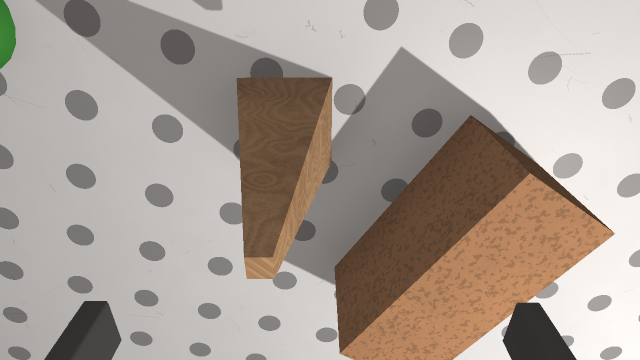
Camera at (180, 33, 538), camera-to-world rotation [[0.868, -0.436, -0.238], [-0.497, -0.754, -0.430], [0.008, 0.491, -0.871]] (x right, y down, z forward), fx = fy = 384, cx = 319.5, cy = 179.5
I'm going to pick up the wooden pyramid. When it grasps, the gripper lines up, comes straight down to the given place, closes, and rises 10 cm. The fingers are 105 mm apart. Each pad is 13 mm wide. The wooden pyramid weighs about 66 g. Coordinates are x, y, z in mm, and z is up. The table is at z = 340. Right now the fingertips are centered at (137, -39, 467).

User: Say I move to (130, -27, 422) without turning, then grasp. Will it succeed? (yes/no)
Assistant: yes

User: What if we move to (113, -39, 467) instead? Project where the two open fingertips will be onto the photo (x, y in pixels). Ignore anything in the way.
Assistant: (51, 350) and (424, 351)
